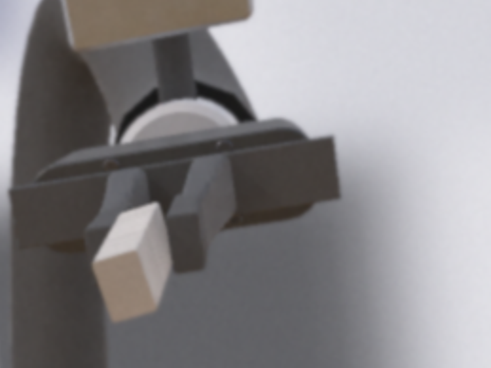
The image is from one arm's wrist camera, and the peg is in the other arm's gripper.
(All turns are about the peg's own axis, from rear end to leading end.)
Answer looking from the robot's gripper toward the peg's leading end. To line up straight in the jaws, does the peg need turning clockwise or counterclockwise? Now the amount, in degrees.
Counterclockwise, 9°
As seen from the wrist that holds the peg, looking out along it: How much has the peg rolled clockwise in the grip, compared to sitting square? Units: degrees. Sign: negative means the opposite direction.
9
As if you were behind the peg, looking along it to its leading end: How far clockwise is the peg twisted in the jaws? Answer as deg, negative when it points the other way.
9
